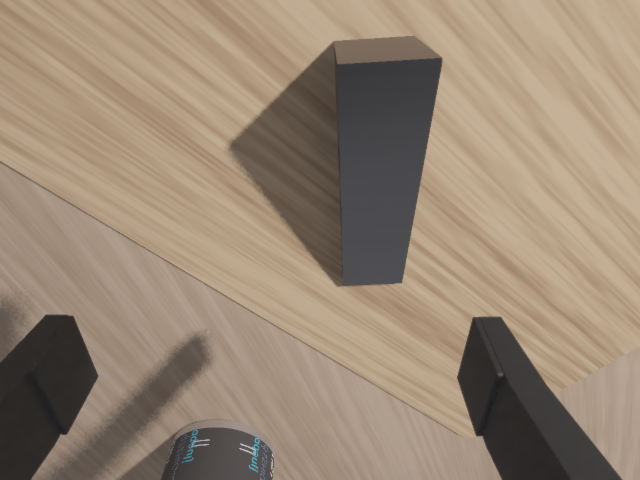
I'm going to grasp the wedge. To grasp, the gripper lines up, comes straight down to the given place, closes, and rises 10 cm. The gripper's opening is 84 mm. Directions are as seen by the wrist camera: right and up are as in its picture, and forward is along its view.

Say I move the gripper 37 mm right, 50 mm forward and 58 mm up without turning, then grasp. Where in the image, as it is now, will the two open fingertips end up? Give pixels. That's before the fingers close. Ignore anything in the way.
(274, 138) and (522, 139)

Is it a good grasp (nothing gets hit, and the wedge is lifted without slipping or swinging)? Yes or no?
Yes

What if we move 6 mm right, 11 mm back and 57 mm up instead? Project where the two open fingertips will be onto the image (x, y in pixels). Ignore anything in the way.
(87, 74) and (514, 75)

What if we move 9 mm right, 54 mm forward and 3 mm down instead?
(197, 315) and (438, 316)

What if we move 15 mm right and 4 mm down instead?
(154, 365) and (531, 366)
